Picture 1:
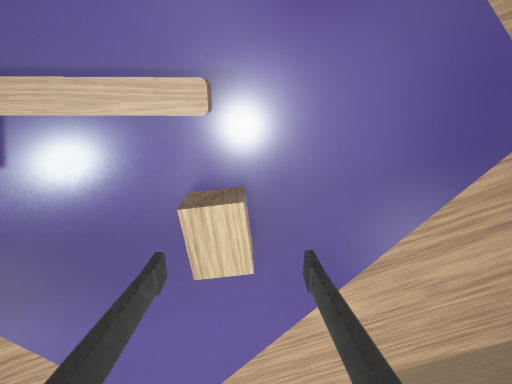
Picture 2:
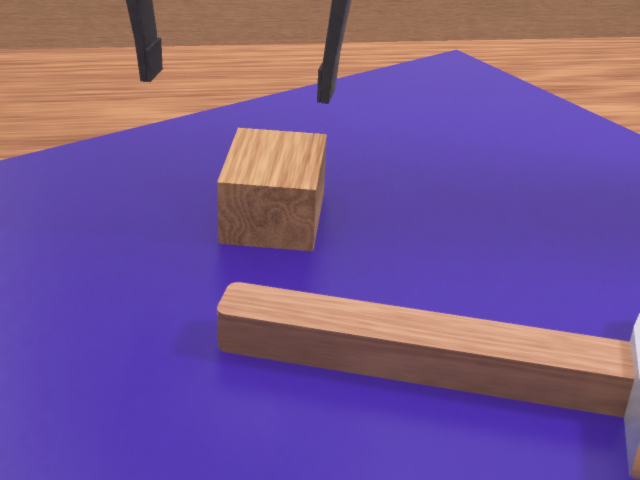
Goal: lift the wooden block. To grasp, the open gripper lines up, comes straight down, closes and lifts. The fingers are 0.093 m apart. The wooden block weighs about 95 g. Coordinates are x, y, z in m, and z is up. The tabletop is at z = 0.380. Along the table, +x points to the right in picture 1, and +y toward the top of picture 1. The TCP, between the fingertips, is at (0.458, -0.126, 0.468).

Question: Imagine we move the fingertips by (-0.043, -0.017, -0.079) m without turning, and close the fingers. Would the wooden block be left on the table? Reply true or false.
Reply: true

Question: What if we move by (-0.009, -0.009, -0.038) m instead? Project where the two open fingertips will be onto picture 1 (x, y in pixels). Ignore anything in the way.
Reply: (170, 244) and (283, 243)

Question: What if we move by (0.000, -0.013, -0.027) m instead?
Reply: (178, 256) and (295, 255)

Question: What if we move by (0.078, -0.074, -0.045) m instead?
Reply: (273, 299) and (371, 297)

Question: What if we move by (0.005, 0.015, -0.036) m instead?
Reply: (184, 220) and (301, 219)
